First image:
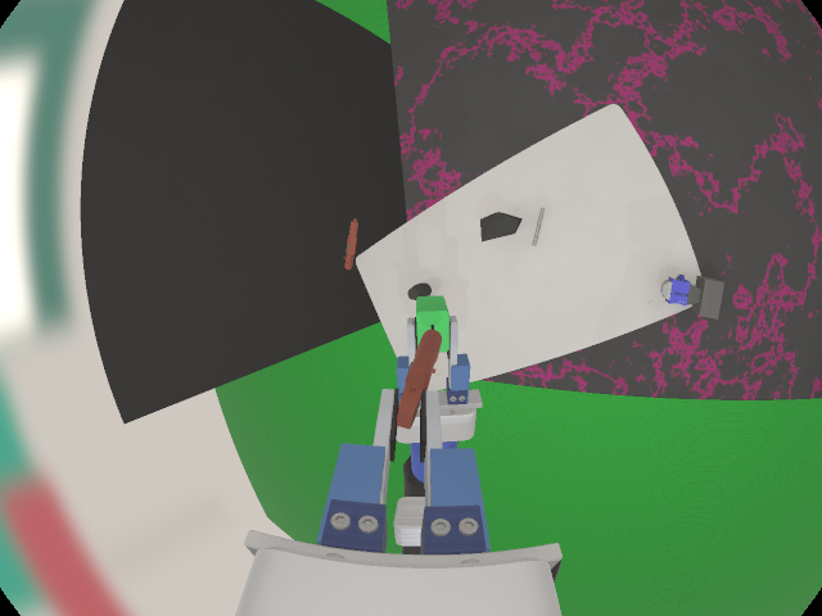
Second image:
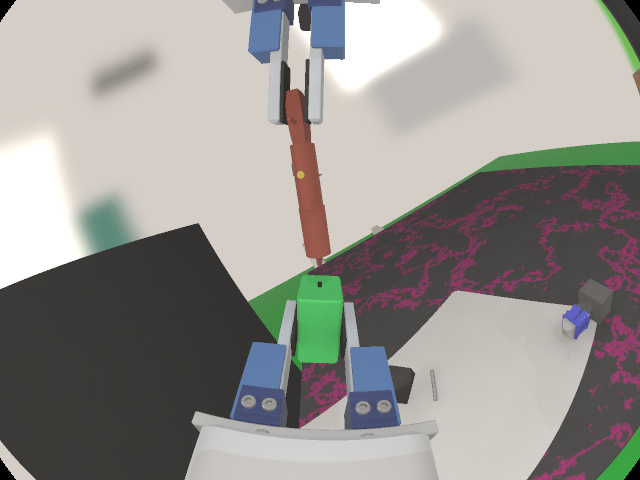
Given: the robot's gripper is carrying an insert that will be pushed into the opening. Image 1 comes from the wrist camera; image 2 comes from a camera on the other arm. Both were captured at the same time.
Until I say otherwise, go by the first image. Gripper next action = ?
Swing the insert's rear end 10° right, pivoting on its tip. Roll it 13° counterclockwise, as seen from its rear end. Then push it straight in.

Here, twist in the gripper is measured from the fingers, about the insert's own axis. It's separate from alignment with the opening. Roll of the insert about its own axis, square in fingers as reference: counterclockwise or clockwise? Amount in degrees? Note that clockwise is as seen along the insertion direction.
Hard to tell from this view: probably between 19° clockwise and 12° counterclockwise. I'd look again from closer, or from another side.
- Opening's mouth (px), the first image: (432, 329)
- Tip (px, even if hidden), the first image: (433, 335)
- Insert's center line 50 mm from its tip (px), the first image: (422, 368)
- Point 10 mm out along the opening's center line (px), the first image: (433, 334)
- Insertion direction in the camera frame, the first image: [0.02, -0.29, 0.96]
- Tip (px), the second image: (320, 264)
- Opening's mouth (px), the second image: (319, 284)
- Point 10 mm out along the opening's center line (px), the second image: (320, 268)
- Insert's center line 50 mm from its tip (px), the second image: (307, 176)
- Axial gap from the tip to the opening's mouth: 12 mm
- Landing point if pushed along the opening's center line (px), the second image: (319, 284)
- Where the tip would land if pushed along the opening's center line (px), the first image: (432, 329)

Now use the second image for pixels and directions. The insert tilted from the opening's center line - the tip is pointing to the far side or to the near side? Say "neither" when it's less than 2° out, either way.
neither
